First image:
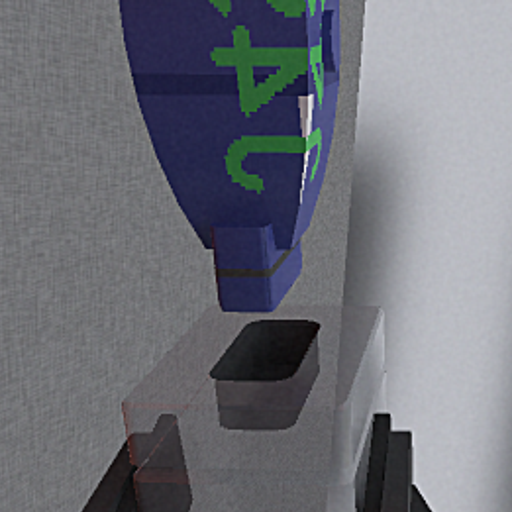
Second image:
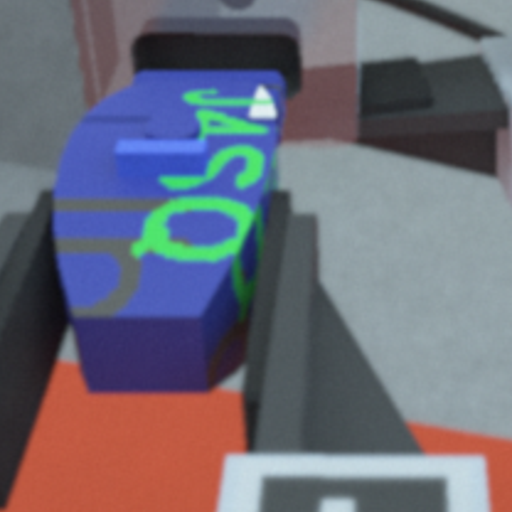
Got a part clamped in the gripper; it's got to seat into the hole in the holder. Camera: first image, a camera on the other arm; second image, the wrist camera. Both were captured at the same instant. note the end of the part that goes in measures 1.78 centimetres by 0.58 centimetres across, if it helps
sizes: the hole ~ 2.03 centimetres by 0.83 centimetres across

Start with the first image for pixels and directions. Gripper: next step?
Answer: It's lined up and straight, so slide it straight in.
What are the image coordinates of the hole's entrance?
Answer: (268, 347)
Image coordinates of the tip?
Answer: (263, 290)
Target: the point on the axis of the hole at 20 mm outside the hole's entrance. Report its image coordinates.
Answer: (253, 165)
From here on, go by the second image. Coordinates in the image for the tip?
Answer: (210, 91)
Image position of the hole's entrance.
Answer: (217, 67)
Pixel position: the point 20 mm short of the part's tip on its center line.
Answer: (188, 178)
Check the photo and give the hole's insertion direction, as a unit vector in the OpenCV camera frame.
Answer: [0.01, -0.58, 0.81]
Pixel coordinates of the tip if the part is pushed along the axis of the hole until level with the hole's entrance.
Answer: (217, 67)
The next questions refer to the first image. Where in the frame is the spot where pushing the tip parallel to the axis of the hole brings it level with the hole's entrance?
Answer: (268, 347)
